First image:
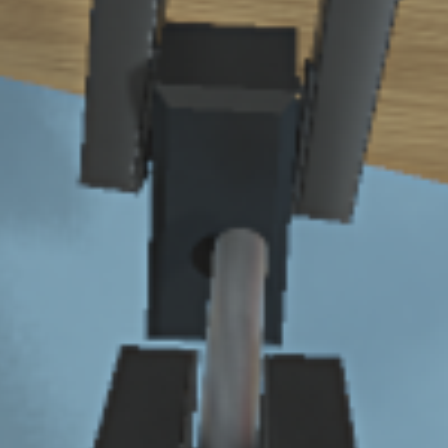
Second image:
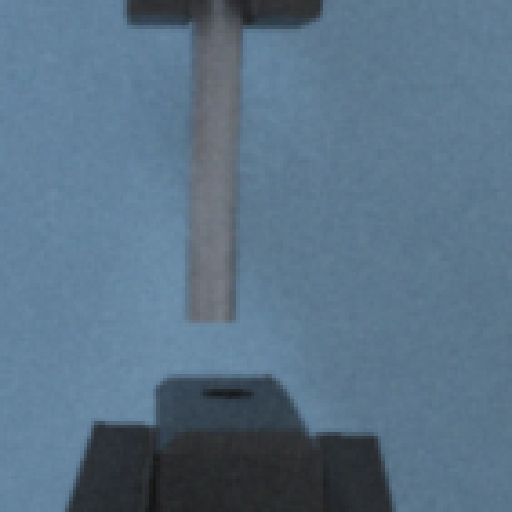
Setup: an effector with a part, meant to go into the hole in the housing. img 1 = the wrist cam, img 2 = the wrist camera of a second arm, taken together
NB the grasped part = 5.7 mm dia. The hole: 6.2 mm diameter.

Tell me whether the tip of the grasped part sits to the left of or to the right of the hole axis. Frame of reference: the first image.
Right
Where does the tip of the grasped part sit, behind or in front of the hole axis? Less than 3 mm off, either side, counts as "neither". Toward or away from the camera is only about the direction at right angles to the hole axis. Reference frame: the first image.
In front
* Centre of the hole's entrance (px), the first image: x=217, y=256
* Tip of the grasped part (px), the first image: x=240, y=250
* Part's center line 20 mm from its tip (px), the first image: x=232, y=362
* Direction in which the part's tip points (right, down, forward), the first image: [0.04, -0.38, 0.92]
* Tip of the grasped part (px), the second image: x=209, y=319
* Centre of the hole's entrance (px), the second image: x=227, y=393
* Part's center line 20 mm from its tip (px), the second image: x=214, y=138
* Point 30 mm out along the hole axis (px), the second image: x=231, y=133
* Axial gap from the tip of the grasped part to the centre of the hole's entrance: 10 mm
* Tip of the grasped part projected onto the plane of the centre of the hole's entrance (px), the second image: x=208, y=406
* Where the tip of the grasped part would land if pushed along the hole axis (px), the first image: x=242, y=203
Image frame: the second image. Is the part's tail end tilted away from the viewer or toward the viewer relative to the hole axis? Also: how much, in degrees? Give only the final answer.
0°
